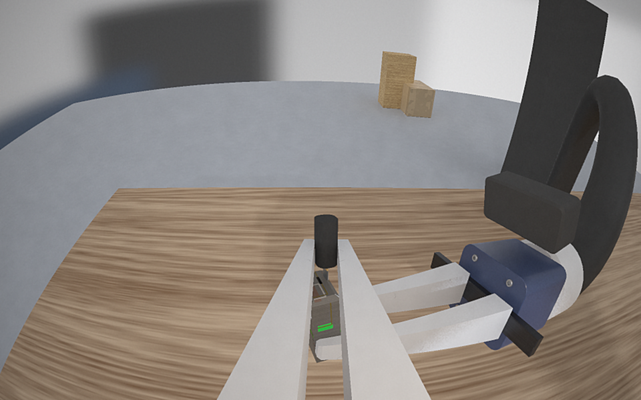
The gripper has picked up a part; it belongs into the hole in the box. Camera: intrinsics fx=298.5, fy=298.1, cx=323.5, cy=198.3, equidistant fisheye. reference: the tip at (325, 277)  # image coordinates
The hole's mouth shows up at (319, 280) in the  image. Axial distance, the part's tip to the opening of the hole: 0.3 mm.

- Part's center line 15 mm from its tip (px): (325, 248)
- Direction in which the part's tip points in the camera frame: [0.00, 0.96, 0.27]
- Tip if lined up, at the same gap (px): (319, 279)

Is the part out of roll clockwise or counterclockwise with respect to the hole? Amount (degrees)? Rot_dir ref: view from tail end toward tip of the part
Hard to tell from this view: probably between 9° clockwise and 24° counterclockwise. A closer look or another angle would help.

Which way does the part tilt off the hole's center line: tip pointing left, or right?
Left

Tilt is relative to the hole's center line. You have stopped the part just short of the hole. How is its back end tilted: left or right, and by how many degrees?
Right, 4°

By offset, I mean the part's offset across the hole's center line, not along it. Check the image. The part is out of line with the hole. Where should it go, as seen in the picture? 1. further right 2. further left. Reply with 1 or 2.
2

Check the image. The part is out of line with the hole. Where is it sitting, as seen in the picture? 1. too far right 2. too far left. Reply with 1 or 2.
1

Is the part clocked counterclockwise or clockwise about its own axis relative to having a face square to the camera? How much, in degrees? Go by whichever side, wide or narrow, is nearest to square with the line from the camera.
Hard to tell from this view: somewhere between 8° counterclockwise and 40° counterclockwise. I'd look again from closer, or from another side.

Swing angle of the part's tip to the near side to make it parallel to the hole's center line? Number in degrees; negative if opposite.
-4

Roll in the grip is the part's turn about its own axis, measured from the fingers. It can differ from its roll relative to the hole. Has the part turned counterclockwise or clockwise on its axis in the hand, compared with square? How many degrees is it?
Unclear from this view: somewhere between 14° counterclockwise and 46° counterclockwise. A closer look or another angle would help.

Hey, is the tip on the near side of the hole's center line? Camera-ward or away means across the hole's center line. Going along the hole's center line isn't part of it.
No
